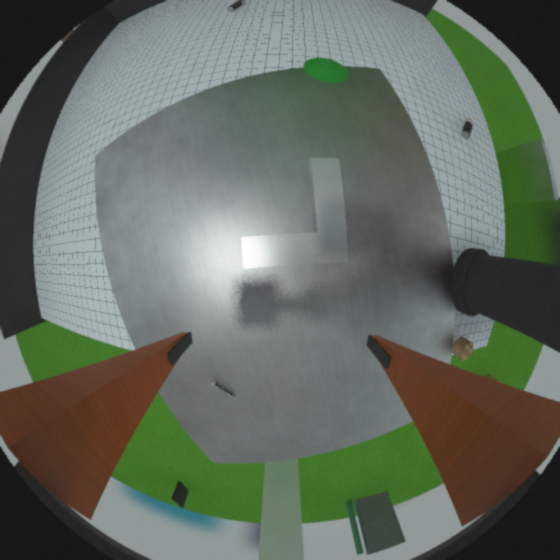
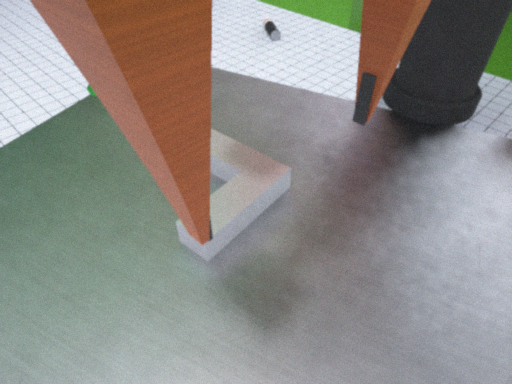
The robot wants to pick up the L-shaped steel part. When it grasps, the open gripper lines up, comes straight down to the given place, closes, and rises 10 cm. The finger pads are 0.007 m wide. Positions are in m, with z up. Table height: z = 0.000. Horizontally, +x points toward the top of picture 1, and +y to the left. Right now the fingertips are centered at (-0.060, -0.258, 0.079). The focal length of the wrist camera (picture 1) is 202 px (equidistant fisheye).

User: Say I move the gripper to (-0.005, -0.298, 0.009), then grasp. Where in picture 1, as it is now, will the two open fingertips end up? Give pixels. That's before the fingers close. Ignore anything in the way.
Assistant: (263, 246) and (380, 250)

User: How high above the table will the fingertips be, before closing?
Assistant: 0.009 m

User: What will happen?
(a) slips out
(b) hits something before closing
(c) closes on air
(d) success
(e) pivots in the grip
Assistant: b
